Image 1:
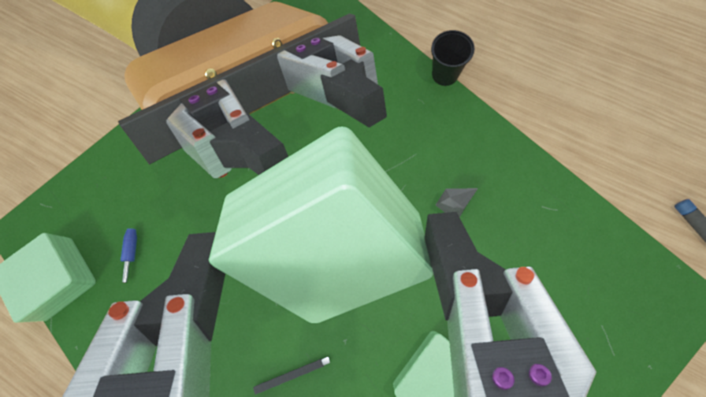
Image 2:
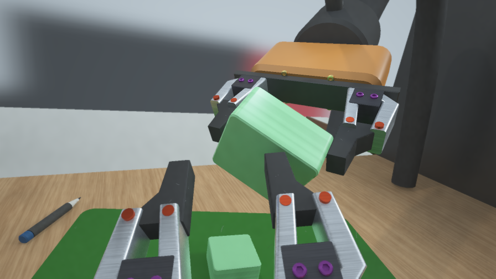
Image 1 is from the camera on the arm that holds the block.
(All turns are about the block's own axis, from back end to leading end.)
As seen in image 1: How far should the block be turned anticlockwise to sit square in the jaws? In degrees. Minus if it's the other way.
-31.0

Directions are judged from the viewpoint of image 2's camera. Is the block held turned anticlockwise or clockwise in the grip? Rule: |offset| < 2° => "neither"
clockwise
